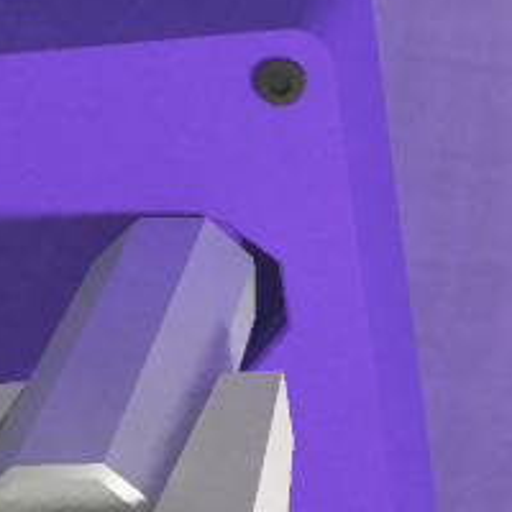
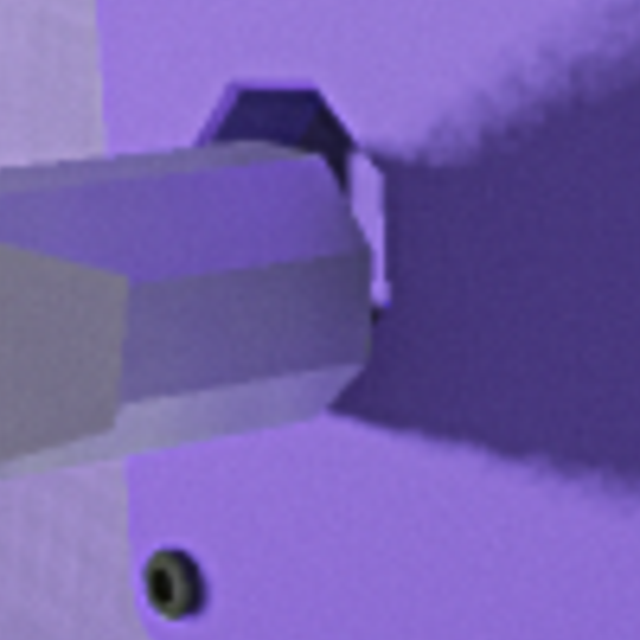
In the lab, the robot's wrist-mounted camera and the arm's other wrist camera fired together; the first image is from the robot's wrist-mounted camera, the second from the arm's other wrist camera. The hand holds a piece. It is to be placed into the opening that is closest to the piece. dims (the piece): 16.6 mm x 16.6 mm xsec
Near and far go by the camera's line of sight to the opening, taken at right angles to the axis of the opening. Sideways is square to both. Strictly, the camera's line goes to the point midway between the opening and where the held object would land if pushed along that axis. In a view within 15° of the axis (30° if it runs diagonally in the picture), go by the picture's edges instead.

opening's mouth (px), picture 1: [199, 303]
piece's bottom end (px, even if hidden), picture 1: [177, 284]
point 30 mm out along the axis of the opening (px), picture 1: [117, 471]
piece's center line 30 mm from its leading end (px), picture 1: [107, 450]
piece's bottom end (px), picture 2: [294, 277]
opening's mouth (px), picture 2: [279, 231]
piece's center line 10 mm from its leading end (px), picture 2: [164, 297]
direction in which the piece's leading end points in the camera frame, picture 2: [0.87, -0.11, 0.47]
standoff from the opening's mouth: 0.5 mm
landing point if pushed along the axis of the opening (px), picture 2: [301, 276]
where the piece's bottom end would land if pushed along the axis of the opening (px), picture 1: [178, 282]
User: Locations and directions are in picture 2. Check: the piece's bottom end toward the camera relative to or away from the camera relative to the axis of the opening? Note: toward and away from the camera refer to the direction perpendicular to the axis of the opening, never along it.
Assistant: toward
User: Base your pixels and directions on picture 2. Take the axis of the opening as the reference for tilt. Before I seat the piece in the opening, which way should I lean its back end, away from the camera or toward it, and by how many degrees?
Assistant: Toward the camera, by 2.8 degrees.
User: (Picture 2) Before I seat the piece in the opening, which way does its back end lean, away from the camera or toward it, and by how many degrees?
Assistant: Away from the camera, by 2.8 degrees.
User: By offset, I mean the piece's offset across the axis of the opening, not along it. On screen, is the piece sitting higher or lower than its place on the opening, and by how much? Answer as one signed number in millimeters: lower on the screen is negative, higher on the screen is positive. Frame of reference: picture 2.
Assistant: -3.0 mm
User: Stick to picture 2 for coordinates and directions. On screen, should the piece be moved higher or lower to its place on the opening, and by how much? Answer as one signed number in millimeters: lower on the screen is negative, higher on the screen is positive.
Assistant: +3.0 mm
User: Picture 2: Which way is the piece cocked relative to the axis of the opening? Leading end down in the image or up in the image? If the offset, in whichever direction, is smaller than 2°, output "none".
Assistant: none
